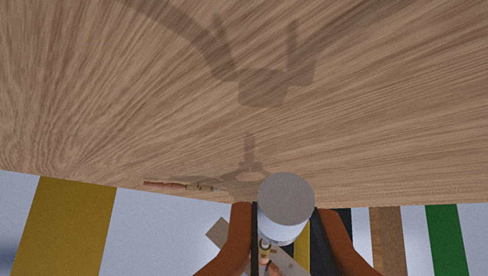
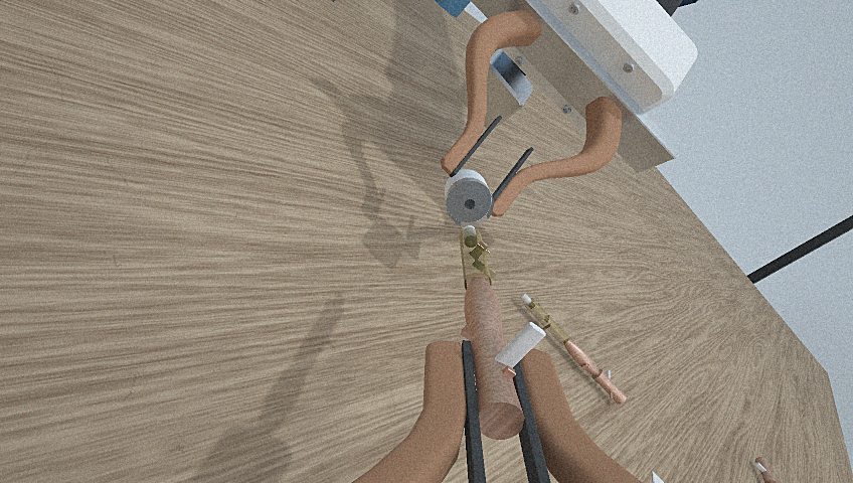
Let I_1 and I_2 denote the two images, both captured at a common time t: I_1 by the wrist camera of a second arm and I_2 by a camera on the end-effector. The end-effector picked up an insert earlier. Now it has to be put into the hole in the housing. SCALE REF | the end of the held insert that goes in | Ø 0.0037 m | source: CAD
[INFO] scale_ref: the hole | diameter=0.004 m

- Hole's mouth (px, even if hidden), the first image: [278, 221]
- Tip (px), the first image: [265, 241]
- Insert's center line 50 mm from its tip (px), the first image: [263, 257]
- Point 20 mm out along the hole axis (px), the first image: [273, 236]
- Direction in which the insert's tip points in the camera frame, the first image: [-0.04, -0.51, -0.86]
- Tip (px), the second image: [469, 231]
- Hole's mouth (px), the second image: [469, 204]
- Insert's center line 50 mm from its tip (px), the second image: [483, 317]
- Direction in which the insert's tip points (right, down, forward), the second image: [0.02, -0.38, 0.92]
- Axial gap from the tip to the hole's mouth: 35.7 mm
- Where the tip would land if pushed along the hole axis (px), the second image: [462, 202]
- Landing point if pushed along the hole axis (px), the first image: [271, 217]
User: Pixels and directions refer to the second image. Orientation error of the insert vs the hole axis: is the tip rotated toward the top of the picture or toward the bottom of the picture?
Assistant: Up
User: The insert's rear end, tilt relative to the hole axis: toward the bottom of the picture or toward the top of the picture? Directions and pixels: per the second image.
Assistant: Down
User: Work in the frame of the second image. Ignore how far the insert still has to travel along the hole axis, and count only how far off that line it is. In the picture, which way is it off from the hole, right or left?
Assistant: left
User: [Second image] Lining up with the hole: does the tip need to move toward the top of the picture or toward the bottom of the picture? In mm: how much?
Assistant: Down, 0.8 mm
